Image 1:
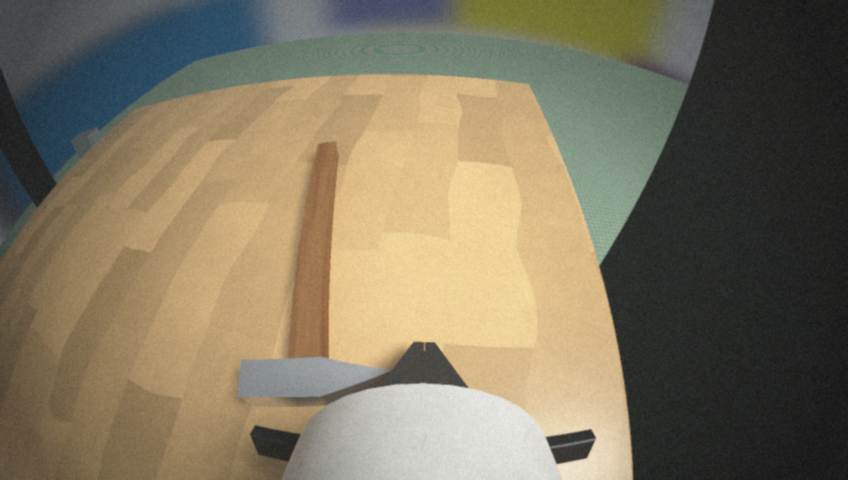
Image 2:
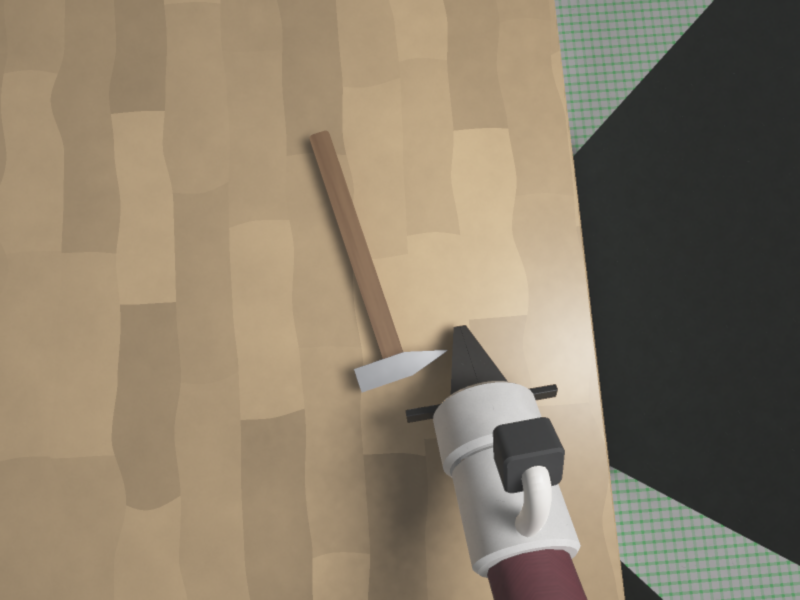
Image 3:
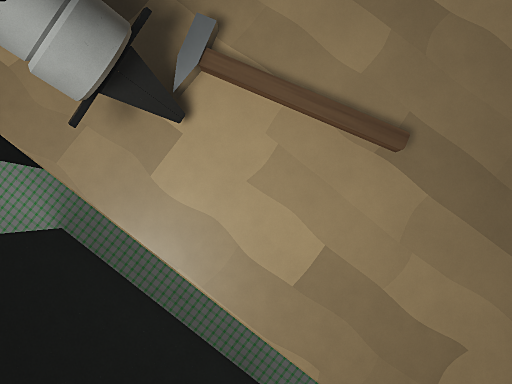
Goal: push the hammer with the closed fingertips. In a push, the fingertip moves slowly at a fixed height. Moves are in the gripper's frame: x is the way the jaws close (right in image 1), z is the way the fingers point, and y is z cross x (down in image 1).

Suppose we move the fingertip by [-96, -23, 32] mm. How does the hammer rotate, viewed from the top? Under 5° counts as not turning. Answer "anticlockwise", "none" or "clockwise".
anticlockwise
